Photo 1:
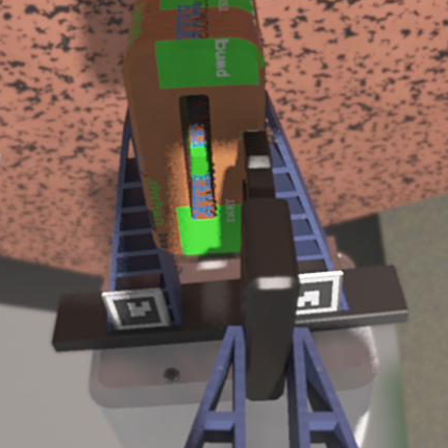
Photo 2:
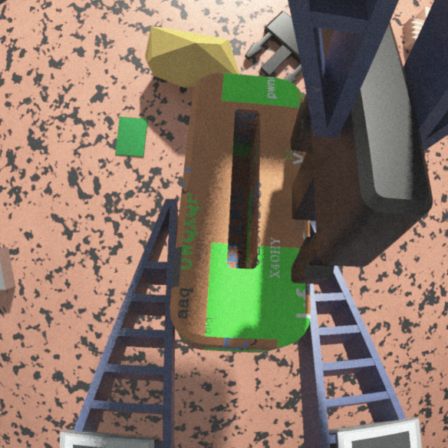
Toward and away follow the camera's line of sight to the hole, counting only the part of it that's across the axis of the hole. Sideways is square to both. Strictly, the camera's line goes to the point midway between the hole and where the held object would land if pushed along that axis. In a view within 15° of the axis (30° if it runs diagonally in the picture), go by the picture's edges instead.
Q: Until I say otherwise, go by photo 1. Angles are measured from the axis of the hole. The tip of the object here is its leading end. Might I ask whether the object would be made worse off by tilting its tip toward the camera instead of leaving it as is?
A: No

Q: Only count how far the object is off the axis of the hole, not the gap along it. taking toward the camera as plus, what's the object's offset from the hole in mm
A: -5.3 mm

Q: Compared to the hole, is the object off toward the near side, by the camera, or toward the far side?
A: Toward the far side, 5.3 mm.

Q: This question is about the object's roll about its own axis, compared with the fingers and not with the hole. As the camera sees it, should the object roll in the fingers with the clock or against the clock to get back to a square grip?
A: with the clock

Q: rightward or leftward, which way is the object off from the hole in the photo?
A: rightward

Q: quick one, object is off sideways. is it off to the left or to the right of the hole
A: to the right
